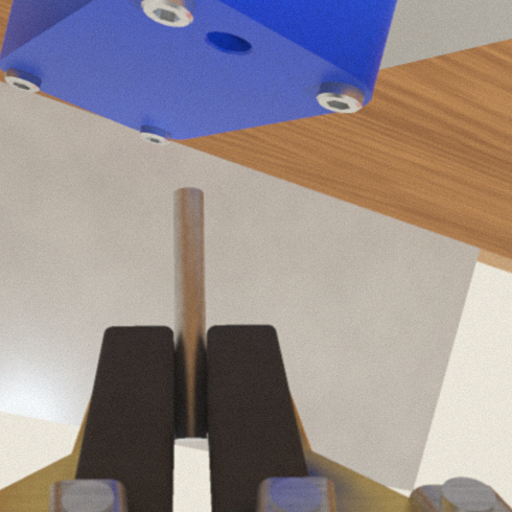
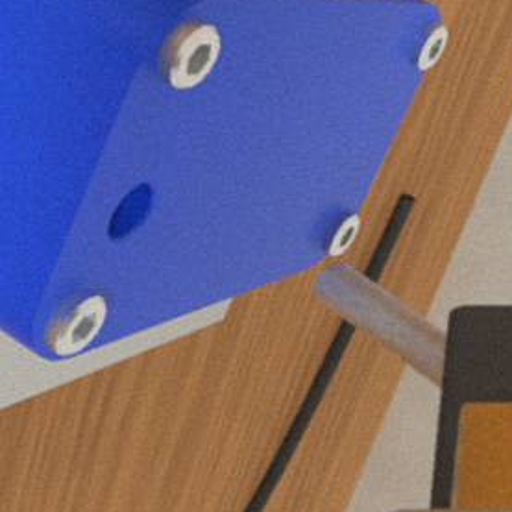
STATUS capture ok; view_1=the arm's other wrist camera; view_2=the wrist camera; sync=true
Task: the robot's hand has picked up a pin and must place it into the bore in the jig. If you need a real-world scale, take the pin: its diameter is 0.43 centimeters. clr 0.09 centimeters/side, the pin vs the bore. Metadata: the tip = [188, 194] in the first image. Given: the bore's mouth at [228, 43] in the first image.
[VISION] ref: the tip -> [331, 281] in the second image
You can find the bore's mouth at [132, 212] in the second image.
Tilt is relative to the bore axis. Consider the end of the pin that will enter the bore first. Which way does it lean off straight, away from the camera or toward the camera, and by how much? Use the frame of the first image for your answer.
Away from the camera, 15°
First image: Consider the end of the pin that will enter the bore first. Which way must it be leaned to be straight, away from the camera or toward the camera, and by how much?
Toward the camera, 15°
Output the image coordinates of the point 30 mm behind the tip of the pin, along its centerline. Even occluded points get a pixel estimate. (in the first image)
[191, 408]
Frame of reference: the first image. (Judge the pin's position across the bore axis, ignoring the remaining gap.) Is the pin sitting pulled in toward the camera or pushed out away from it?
Pushed out away from the camera, 5.6 mm.
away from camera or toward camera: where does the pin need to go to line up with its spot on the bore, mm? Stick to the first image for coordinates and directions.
toward camera, 5.6 mm
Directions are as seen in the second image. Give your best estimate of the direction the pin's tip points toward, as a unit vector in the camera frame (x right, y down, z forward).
[-0.74, -0.41, 0.53]
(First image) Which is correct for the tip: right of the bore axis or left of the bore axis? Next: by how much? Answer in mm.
left, 0.2 mm
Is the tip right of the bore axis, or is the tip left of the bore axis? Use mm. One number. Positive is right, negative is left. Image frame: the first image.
-0.2
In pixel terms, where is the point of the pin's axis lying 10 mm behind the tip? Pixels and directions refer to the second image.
[403, 332]
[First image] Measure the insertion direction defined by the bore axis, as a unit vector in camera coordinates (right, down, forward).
[0.25, -0.97, -0.05]
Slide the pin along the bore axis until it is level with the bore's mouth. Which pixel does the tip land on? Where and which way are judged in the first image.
[222, 58]
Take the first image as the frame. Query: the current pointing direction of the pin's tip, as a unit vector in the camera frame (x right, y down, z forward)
[-0.01, -0.98, 0.19]
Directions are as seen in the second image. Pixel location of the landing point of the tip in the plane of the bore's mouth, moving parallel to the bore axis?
[173, 183]
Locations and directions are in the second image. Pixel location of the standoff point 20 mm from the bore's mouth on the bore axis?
[305, 320]
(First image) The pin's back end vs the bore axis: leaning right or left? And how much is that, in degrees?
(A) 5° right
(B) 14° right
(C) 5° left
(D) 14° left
B
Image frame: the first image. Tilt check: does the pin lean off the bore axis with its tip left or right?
left
